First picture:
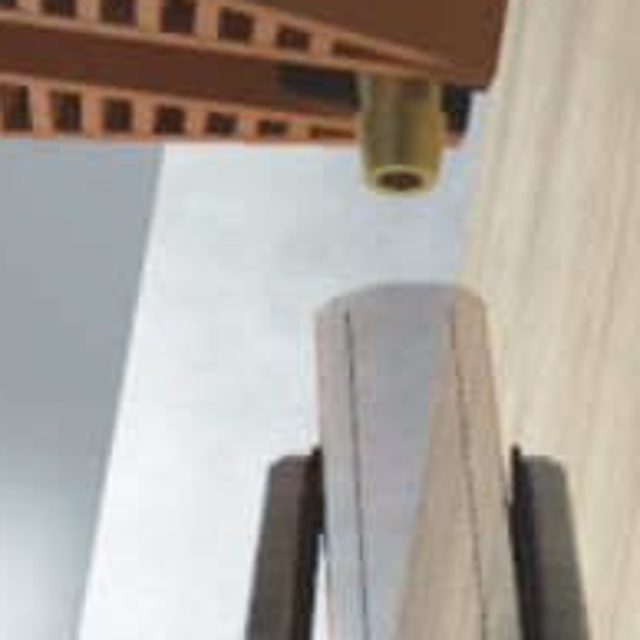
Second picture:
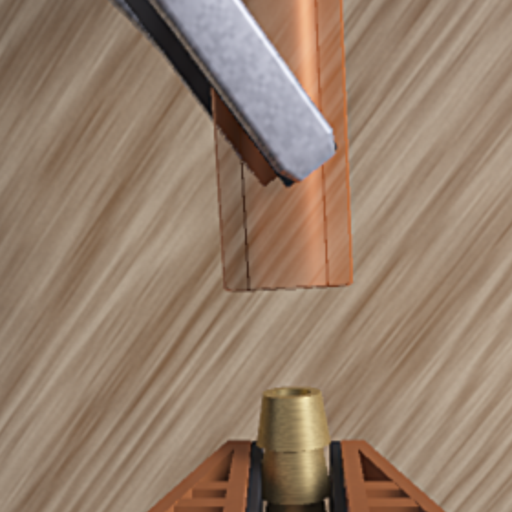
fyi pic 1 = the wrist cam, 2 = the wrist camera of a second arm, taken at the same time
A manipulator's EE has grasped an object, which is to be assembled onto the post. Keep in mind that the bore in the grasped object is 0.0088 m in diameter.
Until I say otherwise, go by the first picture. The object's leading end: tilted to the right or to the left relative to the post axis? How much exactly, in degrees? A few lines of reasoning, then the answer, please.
Leading end at (399, 311)
20 mm back along its center line: (421, 581)
If it were straight, that would be at (397, 582)
The difference has a component of 23.1 px to the right
At about 13.57 px/mm, that's 23.1 / 13.57 = 1.7 mm
Its rear end leans asin(1.7 / 20) = 5° that way, so its leading end points to the left
Final answer: Left, 5°
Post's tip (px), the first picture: (400, 180)
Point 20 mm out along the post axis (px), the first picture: (398, 419)
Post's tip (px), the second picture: (291, 392)
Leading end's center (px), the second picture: (288, 288)
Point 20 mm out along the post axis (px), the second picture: (285, 207)
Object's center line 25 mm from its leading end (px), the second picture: (276, 45)
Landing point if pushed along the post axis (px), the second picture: (291, 392)
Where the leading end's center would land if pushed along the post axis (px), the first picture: (400, 181)
